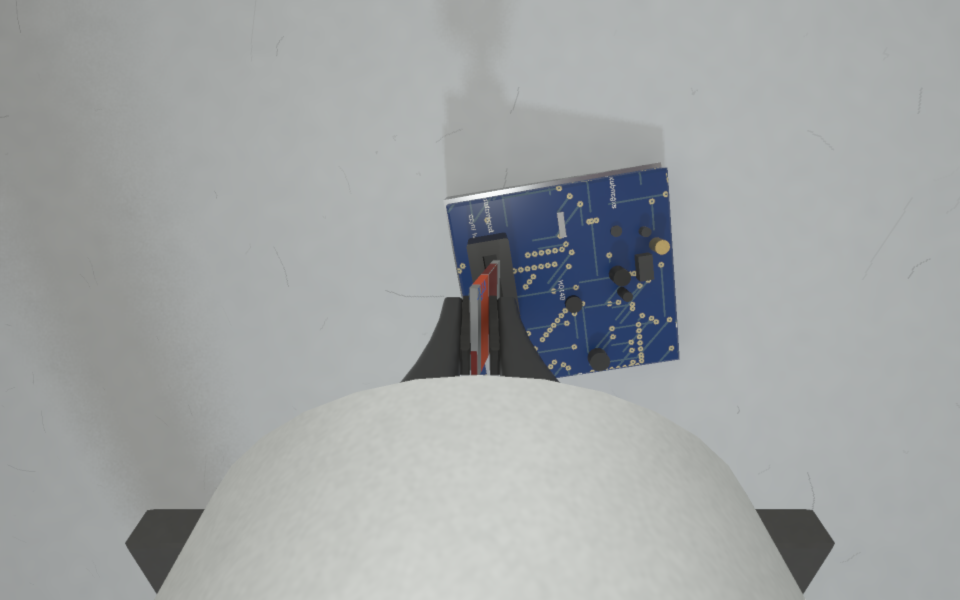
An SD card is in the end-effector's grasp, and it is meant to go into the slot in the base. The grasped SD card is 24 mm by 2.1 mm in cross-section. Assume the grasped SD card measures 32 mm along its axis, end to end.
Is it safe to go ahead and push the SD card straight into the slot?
Not yet. Tilt the SD card's rear end 12° to the right, pivoting on its leading end. Turn it 10° anticlockwise, as seen from its rear end. Then guide it straight in.
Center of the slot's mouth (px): (496, 295)
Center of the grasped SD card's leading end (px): (496, 297)
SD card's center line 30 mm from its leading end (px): (475, 331)
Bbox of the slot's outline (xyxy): [482, 254, 509, 334]
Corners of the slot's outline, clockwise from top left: (482, 256), (496, 254), (509, 332), (496, 334)
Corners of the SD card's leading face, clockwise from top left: (493, 260), (500, 260), (499, 333), (492, 333)
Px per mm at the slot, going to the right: 3.1
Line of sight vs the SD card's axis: 20°
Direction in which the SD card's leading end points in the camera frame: [0.21, -0.29, 0.93]
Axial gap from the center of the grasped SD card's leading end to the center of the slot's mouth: 2.3 mm
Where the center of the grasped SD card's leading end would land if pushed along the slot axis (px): (496, 295)
